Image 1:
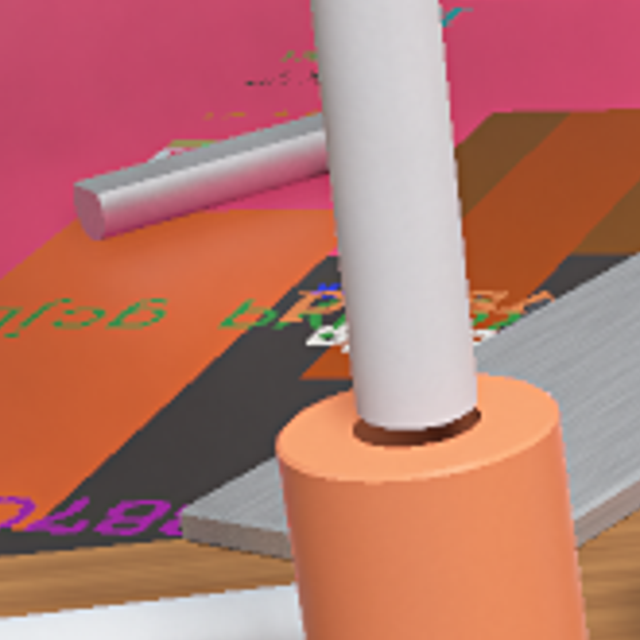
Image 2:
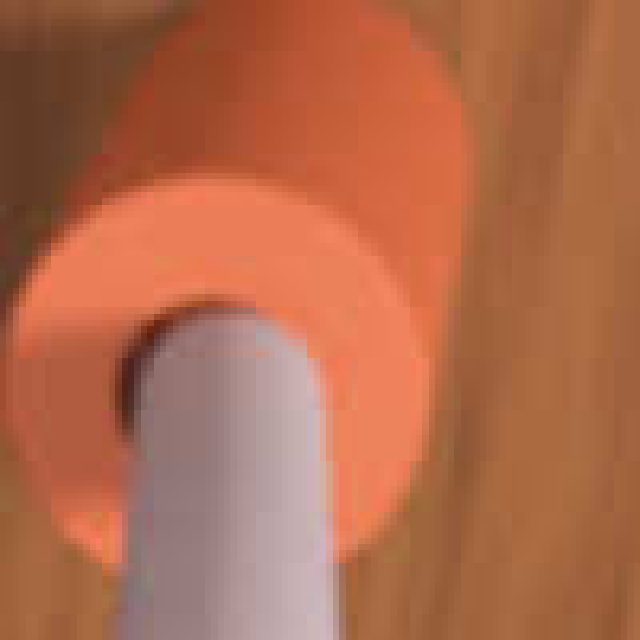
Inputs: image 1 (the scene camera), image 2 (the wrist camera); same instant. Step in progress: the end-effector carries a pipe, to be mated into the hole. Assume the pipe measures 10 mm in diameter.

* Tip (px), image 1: [416, 402]
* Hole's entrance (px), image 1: [416, 423]
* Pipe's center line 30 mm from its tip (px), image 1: [380, 57]
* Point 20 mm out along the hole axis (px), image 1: [385, 191]
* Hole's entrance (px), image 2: [212, 396]
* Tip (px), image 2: [230, 406]
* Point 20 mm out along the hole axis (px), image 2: [172, 511]
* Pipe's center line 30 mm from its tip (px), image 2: [227, 577]
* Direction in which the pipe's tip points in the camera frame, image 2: [0.00, -0.46, 0.89]
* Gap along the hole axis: 2.3 mm
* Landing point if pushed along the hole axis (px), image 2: [234, 394]
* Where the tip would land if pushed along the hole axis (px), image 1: [420, 428]
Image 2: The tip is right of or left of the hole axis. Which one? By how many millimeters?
Right, 1.1 mm
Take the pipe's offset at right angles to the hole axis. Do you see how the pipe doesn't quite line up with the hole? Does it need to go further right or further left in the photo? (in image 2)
It needs to go further left.
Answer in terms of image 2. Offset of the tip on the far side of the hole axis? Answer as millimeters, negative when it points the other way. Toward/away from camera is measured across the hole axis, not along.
-0.5
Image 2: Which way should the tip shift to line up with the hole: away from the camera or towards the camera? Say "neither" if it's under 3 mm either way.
neither
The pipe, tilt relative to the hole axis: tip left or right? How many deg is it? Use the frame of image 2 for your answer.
Left, 4°
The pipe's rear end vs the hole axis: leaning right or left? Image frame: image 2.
Right
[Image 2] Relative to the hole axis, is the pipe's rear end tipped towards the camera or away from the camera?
Towards
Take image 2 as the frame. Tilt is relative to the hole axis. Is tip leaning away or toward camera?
away
